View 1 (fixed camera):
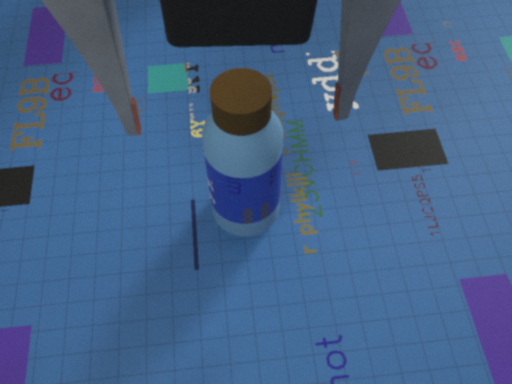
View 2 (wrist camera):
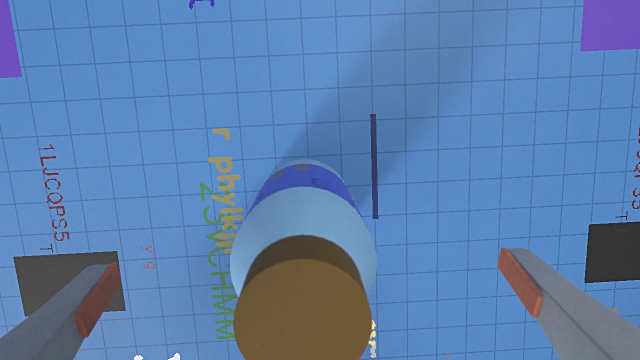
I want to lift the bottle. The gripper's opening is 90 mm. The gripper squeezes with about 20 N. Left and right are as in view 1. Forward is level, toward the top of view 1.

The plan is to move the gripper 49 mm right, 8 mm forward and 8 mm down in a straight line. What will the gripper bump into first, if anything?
The bottle
